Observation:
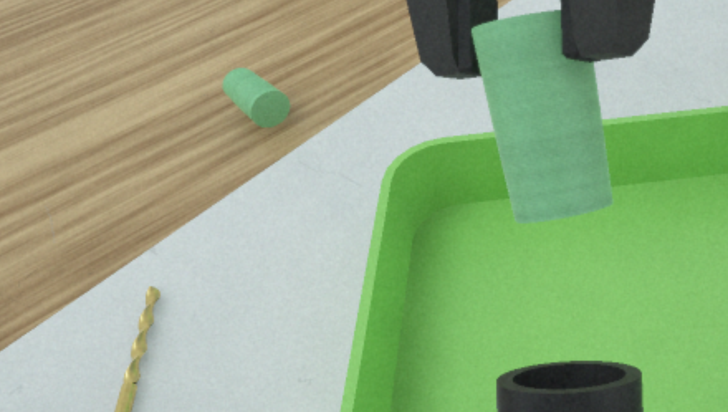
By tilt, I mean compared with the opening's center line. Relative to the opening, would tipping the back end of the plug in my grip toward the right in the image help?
Yes

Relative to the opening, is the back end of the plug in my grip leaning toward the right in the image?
No

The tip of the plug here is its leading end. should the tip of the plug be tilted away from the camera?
no
